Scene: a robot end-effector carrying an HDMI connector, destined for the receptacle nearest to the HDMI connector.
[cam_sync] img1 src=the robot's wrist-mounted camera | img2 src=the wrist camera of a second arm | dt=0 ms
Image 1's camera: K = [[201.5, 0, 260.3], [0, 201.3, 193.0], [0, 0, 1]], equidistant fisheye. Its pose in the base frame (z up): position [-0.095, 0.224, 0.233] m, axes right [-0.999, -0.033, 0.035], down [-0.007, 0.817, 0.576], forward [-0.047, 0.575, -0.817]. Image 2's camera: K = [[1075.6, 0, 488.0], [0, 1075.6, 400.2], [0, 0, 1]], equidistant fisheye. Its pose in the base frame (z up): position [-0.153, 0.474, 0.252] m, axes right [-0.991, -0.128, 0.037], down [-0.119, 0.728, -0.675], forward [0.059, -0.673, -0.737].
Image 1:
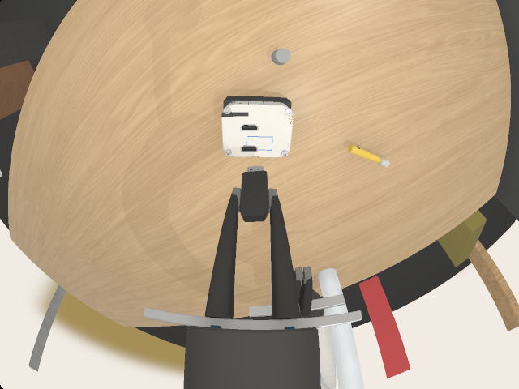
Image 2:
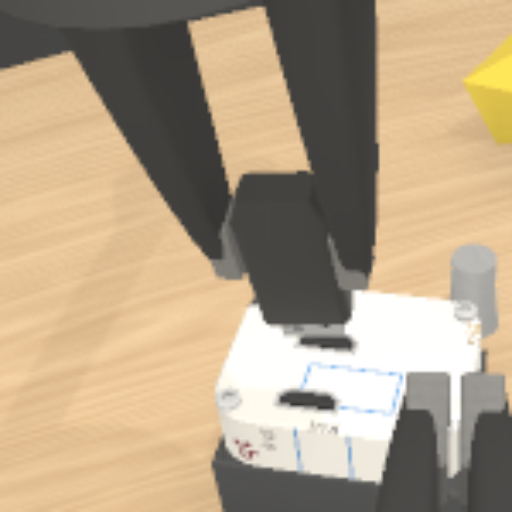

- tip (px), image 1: (255, 167)
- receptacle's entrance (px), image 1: (249, 148)
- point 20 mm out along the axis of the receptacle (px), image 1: (248, 157)
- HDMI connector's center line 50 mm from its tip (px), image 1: (254, 217)
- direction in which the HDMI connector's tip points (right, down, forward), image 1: [0.00, -0.76, 0.65]
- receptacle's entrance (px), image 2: (307, 400)
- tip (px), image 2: (315, 328)
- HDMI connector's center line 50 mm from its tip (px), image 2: (275, 189)
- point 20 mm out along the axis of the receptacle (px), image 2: (300, 343)
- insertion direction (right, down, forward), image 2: [-0.04, 0.68, 0.74]
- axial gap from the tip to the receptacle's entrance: 30.4 mm
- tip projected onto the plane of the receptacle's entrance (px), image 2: (325, 416)
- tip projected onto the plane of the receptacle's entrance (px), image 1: (254, 153)
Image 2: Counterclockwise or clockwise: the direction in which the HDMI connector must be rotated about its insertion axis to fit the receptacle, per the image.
clockwise
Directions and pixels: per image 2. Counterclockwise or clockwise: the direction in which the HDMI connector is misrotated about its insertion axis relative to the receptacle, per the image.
counterclockwise
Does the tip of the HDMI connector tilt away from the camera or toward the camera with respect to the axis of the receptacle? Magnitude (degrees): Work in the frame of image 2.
away, 14°
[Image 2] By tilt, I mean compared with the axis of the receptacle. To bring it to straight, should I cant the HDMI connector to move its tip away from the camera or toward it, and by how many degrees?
Tip toward the camera, 14°
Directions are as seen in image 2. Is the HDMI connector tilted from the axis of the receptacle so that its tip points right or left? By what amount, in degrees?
right, 6°
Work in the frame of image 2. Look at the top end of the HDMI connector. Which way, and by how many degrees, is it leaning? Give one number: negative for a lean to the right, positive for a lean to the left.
+6°
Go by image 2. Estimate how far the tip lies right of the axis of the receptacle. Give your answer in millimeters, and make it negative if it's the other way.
+3.8
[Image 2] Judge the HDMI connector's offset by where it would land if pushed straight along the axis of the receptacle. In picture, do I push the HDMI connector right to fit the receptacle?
No
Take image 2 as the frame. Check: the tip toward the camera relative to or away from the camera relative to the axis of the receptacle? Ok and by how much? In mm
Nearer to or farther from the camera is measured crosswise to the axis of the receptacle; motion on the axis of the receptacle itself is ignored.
toward, 6.4 mm
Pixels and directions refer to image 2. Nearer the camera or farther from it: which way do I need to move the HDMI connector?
Farther from it.
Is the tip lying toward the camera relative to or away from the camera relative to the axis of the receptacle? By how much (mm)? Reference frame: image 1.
away, 4.8 mm
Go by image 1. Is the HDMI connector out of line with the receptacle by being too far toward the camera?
No
